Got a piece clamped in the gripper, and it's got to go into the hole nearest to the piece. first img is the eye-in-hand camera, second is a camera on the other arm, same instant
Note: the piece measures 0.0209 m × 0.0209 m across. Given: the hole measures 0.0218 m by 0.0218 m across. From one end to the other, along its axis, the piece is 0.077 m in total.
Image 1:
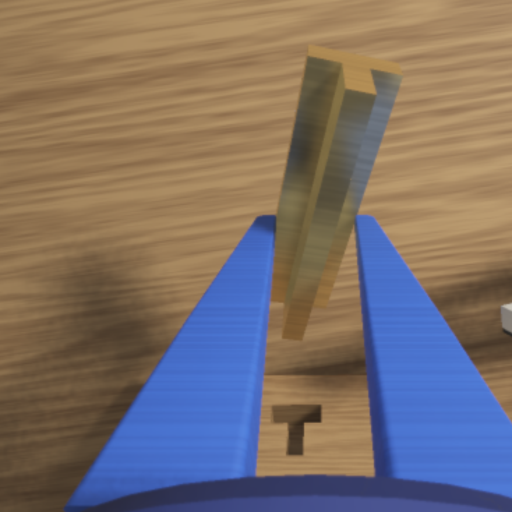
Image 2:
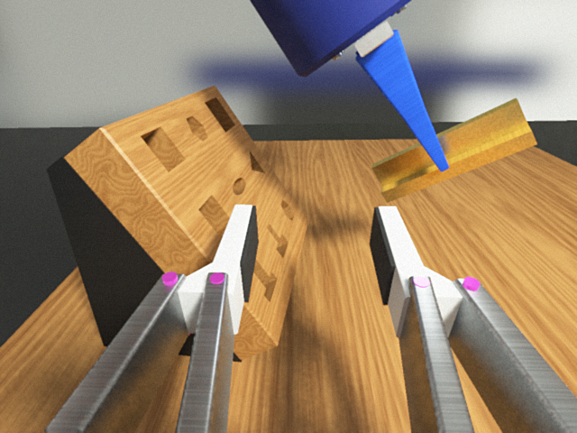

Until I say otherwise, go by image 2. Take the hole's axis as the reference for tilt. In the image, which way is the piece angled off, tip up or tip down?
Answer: Tip up
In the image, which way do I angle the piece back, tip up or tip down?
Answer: Tip down
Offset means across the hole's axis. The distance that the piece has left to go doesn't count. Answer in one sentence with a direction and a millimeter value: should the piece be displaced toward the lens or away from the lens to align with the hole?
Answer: It should be displaced 2.9 mm away from the lens.
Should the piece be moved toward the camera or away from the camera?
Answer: away from the camera
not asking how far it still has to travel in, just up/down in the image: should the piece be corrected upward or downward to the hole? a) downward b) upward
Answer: a
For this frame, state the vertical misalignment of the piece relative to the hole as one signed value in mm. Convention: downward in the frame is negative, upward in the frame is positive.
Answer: +2.3 mm
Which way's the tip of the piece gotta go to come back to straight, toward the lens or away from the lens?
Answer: Toward
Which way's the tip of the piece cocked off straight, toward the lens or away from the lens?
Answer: Away
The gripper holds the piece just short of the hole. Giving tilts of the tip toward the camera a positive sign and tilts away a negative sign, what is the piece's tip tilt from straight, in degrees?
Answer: -11°
